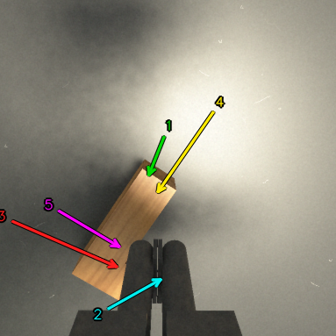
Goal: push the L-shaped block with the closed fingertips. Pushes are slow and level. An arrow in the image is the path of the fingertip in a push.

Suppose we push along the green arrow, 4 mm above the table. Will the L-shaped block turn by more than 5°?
No.
